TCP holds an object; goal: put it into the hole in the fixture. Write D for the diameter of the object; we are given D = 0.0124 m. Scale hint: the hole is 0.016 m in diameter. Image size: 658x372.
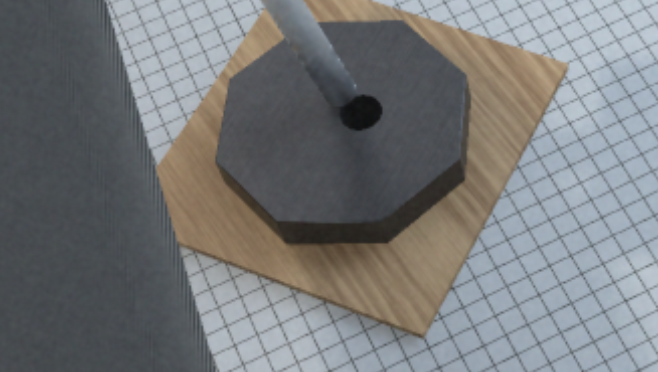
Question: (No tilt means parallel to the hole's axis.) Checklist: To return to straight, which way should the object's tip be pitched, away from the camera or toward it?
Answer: The tip should be pitched 5° away from the camera.
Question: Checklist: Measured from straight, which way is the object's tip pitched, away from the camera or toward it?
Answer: The tip is pitched 5° toward the camera.
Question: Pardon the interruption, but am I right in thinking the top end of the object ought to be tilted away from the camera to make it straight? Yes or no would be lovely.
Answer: No
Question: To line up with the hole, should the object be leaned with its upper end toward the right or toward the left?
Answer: Its upper end should be leaned toward the right.
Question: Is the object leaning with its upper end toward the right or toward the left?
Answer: Its upper end is leaning toward the left.
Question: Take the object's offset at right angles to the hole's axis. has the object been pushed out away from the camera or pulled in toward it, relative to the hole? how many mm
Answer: pushed out away from the camera, 8.9 mm
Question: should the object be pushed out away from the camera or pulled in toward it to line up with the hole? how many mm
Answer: pulled in toward the camera, 8.9 mm
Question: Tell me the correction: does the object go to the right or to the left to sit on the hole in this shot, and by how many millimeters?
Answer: To the right, 4.7 millimeters
